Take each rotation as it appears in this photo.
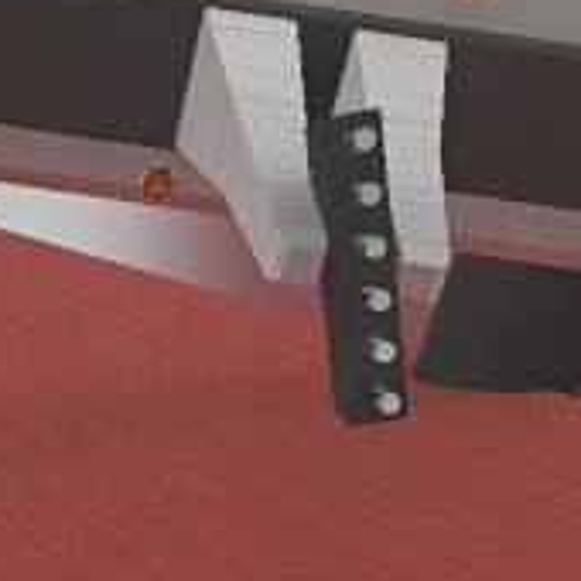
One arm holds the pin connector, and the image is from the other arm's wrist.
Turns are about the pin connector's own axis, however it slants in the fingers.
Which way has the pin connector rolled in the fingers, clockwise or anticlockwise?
Anticlockwise
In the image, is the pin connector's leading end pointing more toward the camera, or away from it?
Toward
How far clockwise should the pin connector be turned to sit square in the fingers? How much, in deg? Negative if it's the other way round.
19
